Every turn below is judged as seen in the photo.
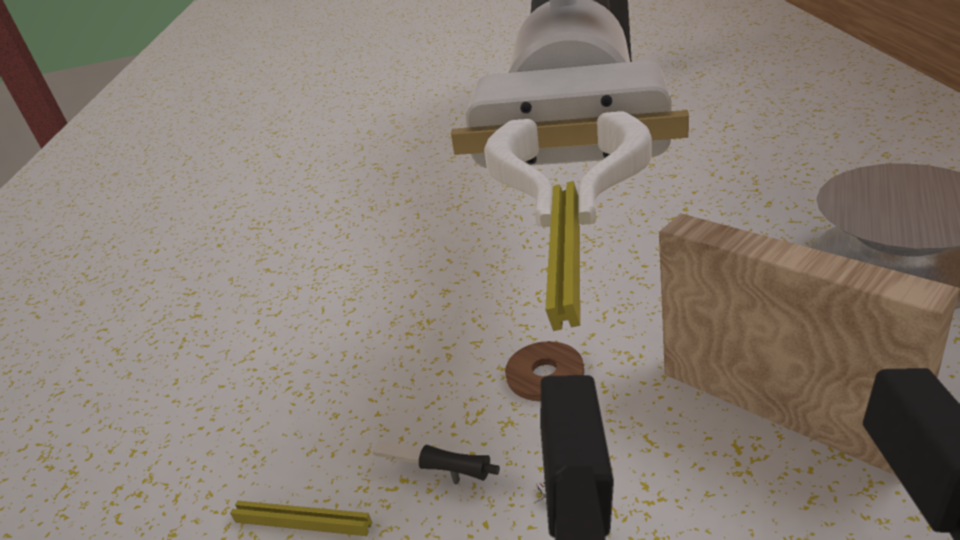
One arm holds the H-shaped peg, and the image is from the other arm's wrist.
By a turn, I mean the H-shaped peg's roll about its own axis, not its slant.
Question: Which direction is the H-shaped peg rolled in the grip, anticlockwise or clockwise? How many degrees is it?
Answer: Anticlockwise, 12°
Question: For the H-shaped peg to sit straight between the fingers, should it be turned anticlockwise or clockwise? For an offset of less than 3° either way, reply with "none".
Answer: Clockwise
